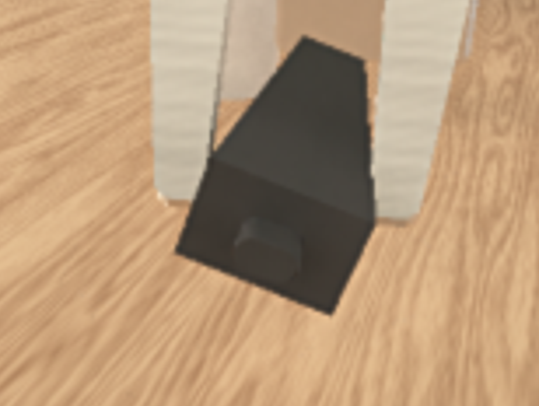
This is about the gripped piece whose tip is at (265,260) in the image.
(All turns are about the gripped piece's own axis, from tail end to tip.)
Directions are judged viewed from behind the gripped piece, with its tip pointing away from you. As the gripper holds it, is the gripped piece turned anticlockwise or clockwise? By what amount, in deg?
Anticlockwise, 18°
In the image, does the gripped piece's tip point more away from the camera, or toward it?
Toward
